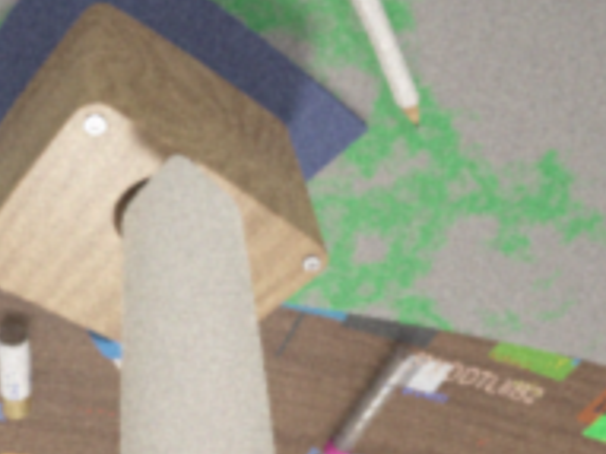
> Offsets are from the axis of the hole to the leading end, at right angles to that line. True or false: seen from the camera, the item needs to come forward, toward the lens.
False

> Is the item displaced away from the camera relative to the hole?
No

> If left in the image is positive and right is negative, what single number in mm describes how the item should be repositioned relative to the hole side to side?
+4 mm

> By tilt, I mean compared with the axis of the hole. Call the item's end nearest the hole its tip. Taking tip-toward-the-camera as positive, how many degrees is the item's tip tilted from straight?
2 degrees

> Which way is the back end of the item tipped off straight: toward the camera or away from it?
The back end is tipped away from the camera.
